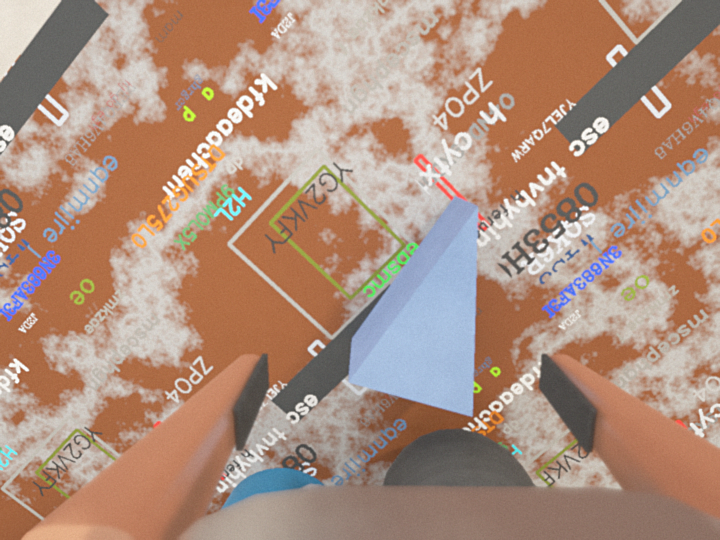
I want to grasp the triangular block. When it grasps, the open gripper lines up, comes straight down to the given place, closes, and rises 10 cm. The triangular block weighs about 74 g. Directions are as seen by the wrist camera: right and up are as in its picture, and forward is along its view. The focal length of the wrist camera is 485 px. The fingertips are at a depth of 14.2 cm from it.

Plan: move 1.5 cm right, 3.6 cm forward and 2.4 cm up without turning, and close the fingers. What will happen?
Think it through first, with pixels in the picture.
Open fingertips: [328, 285] and [544, 285]
Their height above the table: 3.9 cm
Way in: clear.
The fingers overlap it by 0.6 cm from their tips.
Width at the pads: 2.3 cm
Once gripped, the pads press on it about 20° from head-on.
Weight: about 74 g
Center of mass: [424, 319], 1.9 cm horizontally from the middle of where it's gripped
The pads can hold that.
Answer: It's held firmly, and lifts cleanly.

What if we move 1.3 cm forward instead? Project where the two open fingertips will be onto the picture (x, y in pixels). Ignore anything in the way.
[276, 361] and [524, 362]

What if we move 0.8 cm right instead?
[295, 370] and [566, 370]

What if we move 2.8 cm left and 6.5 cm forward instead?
[233, 338] and [417, 338]

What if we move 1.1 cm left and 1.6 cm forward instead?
[243, 360] and [487, 360]

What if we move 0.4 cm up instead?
[268, 357] and [539, 357]

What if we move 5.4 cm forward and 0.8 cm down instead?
[293, 363] and [489, 363]

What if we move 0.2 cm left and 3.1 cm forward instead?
[280, 352] and [502, 352]
